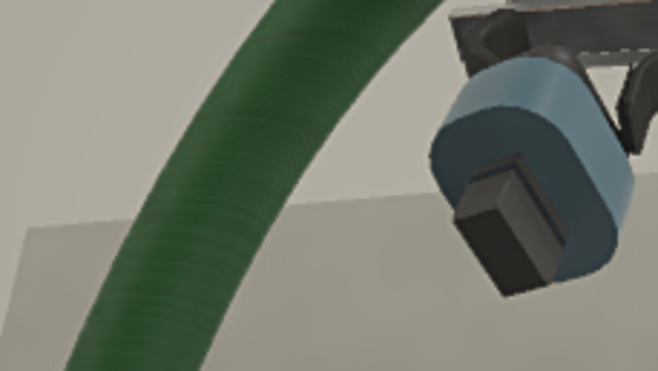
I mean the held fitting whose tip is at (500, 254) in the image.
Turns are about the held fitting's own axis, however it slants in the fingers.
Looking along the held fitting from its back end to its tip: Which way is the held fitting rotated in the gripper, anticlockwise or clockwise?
clockwise
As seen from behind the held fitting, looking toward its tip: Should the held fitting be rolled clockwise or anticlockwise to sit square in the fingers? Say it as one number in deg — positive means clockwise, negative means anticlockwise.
-18
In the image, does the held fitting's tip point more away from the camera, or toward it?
toward
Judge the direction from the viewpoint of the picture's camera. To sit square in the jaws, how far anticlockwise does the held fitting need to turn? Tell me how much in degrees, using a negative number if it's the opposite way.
-18
